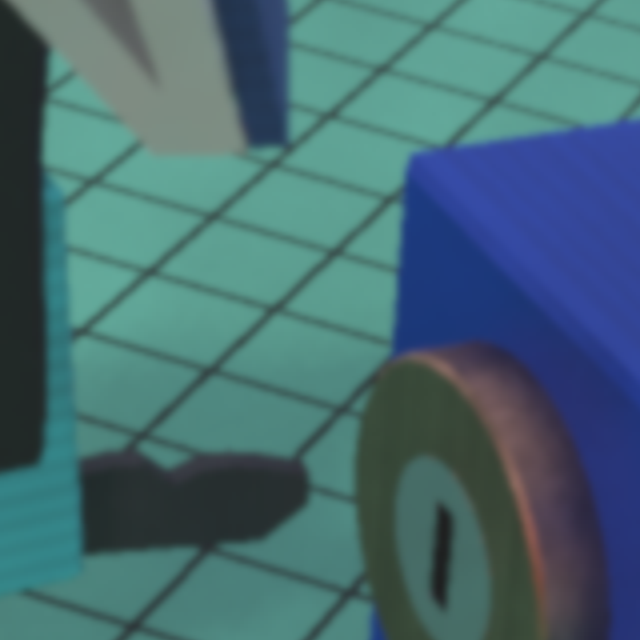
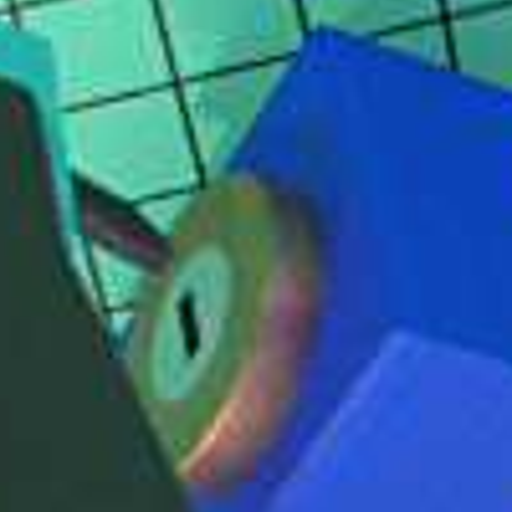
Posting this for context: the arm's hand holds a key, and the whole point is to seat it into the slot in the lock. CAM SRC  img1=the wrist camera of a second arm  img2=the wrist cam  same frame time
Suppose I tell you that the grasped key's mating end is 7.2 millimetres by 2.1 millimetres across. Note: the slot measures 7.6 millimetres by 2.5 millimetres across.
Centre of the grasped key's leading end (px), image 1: [305, 482]
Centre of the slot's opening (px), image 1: [442, 556]
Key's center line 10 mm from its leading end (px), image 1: [149, 493]
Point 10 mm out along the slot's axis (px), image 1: [300, 587]
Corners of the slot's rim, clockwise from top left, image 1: [438, 497], [455, 517], [446, 615], [429, 595]
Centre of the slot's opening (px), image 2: [189, 324]
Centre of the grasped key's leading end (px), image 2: [163, 258]
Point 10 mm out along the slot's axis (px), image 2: [79, 288]
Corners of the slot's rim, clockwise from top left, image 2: [191, 283], [202, 344], [188, 365], [177, 304]
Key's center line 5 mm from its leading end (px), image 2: [114, 229]
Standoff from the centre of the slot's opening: 6 mm
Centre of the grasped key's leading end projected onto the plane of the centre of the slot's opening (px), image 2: [235, 282]
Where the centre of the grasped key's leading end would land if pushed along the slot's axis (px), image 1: [395, 464]
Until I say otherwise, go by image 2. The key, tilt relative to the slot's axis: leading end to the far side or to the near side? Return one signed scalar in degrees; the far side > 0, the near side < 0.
+7
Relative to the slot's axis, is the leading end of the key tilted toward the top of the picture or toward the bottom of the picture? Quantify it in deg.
11° down
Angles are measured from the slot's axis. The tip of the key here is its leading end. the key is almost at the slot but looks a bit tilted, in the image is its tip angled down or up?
its tip is angled down.
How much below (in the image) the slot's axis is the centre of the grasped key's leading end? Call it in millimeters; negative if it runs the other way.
-4
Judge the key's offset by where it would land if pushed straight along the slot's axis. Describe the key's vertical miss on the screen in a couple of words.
Too far up
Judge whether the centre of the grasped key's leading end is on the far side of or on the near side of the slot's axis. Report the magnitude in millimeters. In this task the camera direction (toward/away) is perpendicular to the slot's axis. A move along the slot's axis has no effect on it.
6 mm to the near side
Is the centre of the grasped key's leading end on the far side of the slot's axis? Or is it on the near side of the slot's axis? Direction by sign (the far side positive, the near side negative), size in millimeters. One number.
-6
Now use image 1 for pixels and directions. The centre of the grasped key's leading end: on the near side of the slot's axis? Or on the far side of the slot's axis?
Far side
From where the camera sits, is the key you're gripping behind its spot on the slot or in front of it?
Behind
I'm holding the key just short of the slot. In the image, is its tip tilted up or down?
Down
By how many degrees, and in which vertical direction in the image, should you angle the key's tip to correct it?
7° up
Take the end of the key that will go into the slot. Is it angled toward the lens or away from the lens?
Toward the lens
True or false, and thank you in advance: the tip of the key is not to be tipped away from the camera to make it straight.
False
